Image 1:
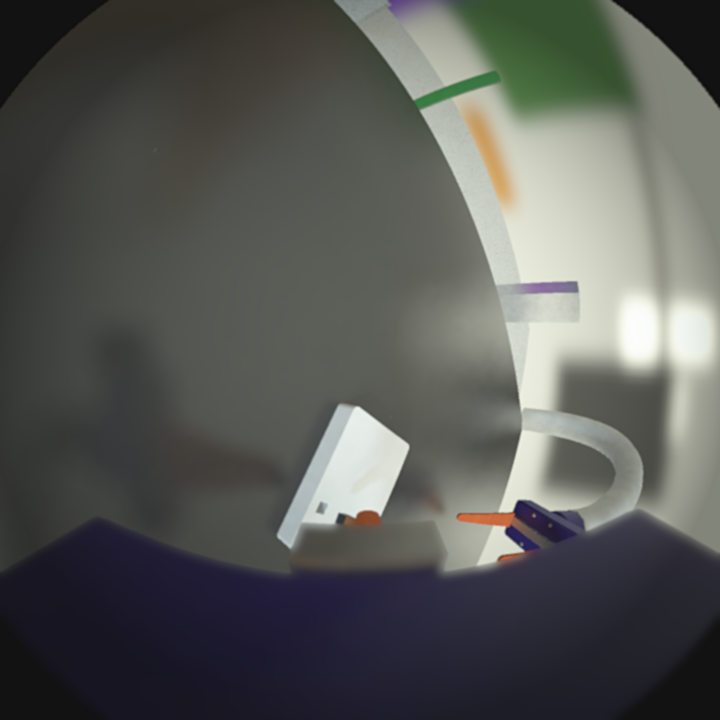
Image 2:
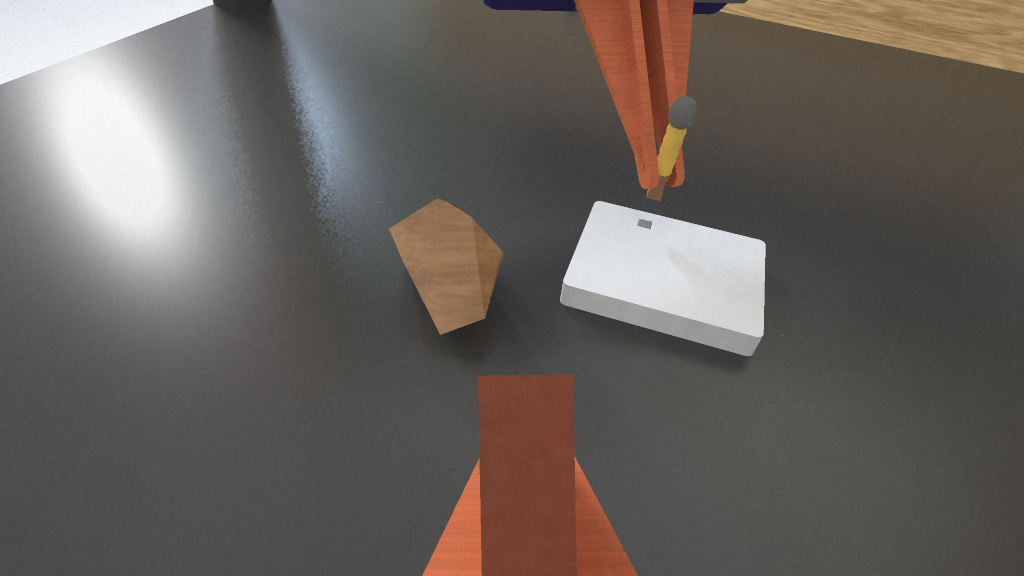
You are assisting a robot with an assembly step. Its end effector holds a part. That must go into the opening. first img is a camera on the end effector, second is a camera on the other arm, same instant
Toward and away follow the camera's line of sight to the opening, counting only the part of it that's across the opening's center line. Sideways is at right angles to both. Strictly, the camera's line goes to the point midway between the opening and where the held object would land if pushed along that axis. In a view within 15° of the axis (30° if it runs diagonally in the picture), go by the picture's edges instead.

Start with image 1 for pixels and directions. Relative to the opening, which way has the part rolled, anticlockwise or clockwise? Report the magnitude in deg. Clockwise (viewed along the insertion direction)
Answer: Can't tell exactly from this view: somewhere between 22.0° clockwise and 10.0° anticlockwise. I'd look again from closer, or from another side.

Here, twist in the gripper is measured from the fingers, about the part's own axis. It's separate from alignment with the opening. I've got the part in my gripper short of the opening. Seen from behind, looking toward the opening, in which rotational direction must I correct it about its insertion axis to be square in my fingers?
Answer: Counter-clockwise

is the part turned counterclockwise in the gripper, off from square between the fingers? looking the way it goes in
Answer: no

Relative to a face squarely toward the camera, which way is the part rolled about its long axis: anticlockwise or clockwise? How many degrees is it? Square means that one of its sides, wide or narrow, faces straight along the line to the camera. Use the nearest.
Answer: Unclear from this view: probably between 6.0° clockwise and 25.0° anticlockwise. A closer look or another angle would help.

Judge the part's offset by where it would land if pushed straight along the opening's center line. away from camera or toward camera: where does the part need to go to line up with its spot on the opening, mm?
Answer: toward camera, 1.8 mm

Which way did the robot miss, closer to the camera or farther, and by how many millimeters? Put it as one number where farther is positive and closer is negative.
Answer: +1.8 mm

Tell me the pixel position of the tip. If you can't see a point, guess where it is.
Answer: (340, 518)

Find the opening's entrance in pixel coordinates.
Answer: (322, 508)

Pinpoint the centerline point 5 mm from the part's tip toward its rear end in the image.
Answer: (347, 521)

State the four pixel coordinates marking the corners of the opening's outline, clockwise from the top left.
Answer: (320, 501), (329, 503), (324, 514), (315, 512)

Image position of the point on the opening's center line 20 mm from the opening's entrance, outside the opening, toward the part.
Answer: (349, 524)

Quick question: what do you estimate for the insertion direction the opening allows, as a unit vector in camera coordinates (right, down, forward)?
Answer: [-0.73, -0.04, 0.68]

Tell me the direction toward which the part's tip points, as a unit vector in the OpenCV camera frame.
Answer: [-0.75, 0.01, 0.66]

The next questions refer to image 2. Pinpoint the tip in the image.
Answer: (650, 205)

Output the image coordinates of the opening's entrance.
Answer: (645, 223)

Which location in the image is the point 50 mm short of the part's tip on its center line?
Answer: (684, 108)

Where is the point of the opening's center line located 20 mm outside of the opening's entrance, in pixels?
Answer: (654, 189)

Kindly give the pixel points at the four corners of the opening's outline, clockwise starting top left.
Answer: (639, 218), (652, 221), (650, 229), (637, 225)

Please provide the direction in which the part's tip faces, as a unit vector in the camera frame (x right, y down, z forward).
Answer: [-0.12, 0.71, 0.70]

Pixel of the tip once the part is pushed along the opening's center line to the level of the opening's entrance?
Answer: (644, 225)

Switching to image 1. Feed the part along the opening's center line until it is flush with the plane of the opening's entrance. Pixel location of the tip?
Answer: (324, 508)
